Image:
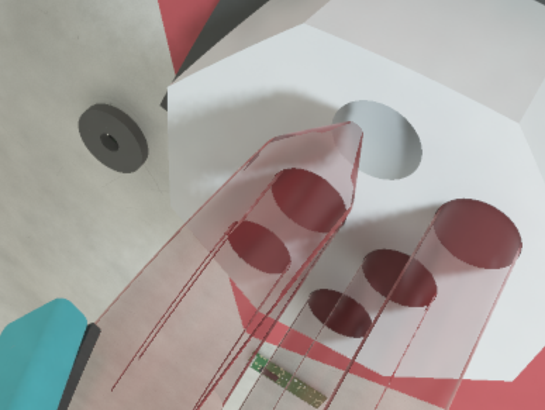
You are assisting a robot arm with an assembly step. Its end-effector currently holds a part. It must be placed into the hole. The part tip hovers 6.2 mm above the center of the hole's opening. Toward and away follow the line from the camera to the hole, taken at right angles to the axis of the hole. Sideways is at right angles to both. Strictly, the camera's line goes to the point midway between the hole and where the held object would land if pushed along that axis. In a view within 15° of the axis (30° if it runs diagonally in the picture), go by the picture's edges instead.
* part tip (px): [351, 132]
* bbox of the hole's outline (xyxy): [331, 100, 422, 179]

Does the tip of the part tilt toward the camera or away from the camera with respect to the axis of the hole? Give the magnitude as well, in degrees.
away, 2.8°
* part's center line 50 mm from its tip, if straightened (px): [238, 279]
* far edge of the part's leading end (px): [346, 139]
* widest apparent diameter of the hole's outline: 98 px
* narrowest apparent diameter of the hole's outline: 69 px
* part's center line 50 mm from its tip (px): [229, 265]

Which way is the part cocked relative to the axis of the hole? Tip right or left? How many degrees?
right, 3.4°
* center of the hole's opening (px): [376, 141]
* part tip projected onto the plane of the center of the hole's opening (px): [363, 118]

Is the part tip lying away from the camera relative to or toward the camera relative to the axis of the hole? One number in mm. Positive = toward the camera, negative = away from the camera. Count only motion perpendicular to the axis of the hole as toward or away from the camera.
4
